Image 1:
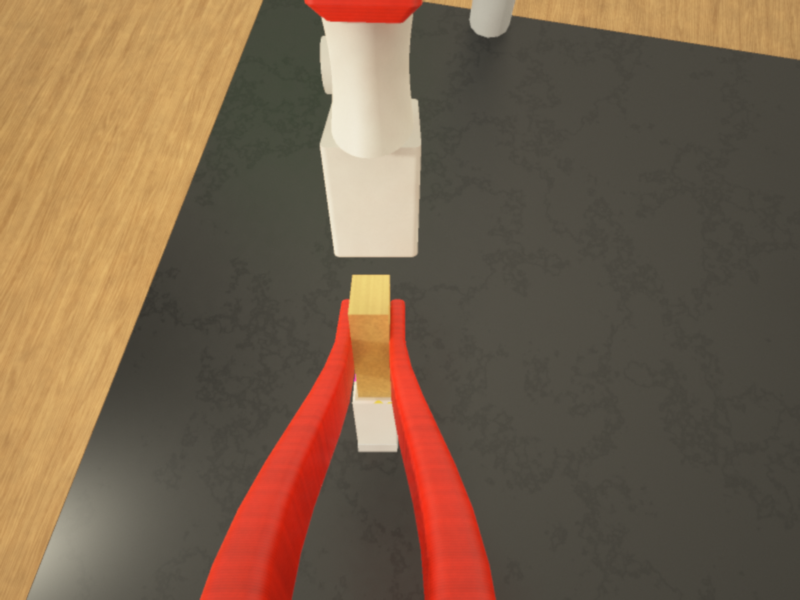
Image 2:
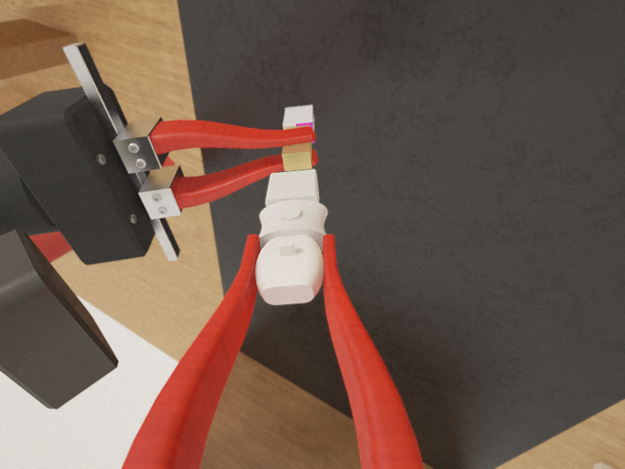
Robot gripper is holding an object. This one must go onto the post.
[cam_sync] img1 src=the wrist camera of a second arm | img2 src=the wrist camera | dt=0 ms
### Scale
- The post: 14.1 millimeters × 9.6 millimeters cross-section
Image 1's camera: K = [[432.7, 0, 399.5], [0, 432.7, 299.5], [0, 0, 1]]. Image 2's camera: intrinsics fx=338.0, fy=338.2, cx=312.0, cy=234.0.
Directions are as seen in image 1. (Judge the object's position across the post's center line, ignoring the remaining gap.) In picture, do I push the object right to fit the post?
No

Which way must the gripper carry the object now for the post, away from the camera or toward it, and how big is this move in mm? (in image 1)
Away from the camera, 0.7 mm.

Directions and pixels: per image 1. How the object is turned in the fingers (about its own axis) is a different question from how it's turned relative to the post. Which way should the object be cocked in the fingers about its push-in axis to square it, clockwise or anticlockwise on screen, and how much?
clockwise, 6°

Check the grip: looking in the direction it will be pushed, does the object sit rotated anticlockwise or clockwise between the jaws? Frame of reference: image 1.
It sits rotated anticlockwise between the jaws.
